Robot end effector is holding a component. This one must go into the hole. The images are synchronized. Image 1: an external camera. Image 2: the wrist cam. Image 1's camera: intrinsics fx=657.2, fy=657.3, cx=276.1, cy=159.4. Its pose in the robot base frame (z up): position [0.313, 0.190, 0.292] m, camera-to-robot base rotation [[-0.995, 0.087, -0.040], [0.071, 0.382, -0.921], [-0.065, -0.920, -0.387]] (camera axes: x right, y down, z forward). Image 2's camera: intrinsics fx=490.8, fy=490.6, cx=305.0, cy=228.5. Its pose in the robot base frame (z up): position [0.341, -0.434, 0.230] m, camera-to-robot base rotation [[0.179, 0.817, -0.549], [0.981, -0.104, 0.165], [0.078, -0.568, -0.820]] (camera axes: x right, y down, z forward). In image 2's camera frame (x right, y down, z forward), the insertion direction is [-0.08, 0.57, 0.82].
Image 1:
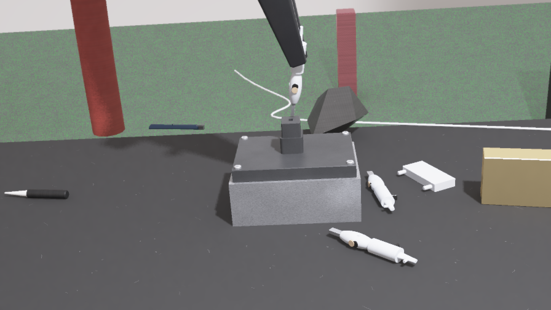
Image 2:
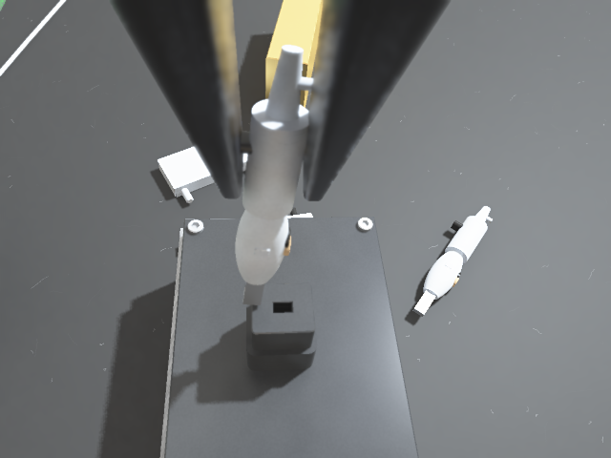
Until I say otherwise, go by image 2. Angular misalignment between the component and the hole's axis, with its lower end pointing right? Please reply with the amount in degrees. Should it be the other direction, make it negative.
-6
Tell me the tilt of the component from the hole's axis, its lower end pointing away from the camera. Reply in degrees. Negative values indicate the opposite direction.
-9
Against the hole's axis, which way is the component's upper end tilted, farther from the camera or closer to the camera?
Farther
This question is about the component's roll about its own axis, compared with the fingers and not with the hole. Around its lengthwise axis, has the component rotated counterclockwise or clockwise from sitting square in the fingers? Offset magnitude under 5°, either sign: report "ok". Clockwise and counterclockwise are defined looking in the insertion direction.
ok
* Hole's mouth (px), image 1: [290, 119]
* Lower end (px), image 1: [292, 114]
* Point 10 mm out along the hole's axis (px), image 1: [290, 110]
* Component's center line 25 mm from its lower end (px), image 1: [294, 91]
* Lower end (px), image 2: [251, 301]
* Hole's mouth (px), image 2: [282, 307]
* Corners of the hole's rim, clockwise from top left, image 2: [272, 302], [292, 301], [292, 312], [273, 312]
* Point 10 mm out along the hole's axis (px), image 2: [283, 293]
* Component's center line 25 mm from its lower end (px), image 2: [259, 253]
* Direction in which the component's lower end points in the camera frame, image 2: [-0.17, 0.68, 0.71]
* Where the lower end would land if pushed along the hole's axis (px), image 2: [251, 303]
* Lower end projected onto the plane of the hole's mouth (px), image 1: [292, 116]
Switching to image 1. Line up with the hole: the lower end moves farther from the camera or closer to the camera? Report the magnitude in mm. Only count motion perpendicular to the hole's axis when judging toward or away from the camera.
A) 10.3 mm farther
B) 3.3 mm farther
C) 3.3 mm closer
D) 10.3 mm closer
D
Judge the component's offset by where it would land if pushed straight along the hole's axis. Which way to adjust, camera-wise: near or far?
Near.
